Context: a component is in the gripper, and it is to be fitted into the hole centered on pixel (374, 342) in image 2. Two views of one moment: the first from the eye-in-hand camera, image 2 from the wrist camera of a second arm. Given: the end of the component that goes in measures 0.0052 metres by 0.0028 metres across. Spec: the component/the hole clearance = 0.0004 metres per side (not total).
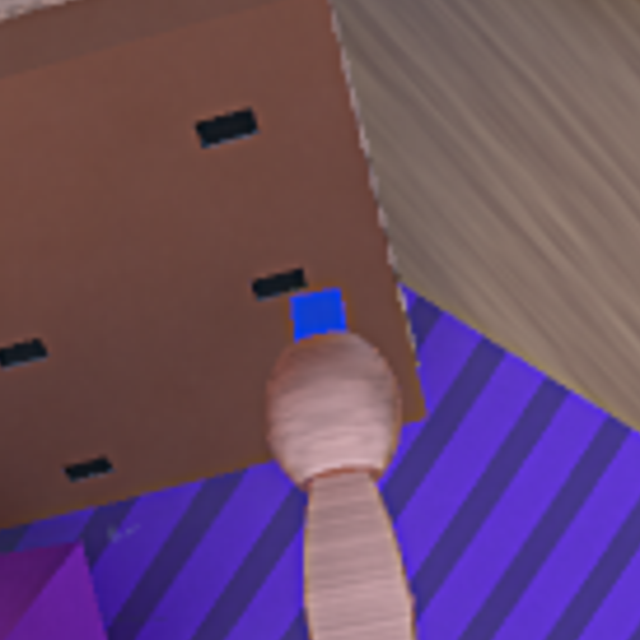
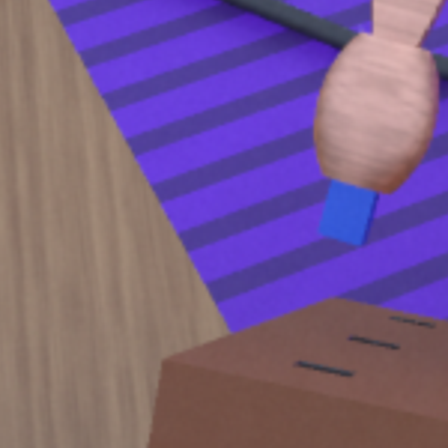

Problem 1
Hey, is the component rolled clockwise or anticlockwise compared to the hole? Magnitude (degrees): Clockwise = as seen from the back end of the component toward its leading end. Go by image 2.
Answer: Can't tell exactly from this view: somewhere between 10° clockwise and 21° anticlockwise. A closer look or another angle would help.

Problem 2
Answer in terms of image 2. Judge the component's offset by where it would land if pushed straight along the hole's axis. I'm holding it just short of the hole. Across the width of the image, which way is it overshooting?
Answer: To the left.

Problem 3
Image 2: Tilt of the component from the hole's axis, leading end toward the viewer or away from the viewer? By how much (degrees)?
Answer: 1° away

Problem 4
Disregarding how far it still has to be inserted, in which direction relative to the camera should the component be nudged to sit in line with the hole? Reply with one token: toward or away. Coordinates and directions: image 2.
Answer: away

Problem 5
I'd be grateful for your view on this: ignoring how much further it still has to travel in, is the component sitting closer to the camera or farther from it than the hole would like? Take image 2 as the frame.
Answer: closer
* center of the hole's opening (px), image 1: [279, 284]
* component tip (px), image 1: [316, 300]
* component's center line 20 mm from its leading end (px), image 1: [338, 454]
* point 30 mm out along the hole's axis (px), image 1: [330, 493]
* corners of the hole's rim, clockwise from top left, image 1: [251, 282], [300, 268], [306, 287], [258, 300]
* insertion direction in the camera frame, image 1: [-0.22, -0.64, 0.74]
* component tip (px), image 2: [341, 239]
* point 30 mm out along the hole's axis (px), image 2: [419, 94]
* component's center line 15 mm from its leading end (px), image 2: [376, 112]
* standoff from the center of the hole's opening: 12.3 mm
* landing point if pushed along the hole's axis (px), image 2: [322, 344]
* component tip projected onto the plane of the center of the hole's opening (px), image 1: [295, 220]
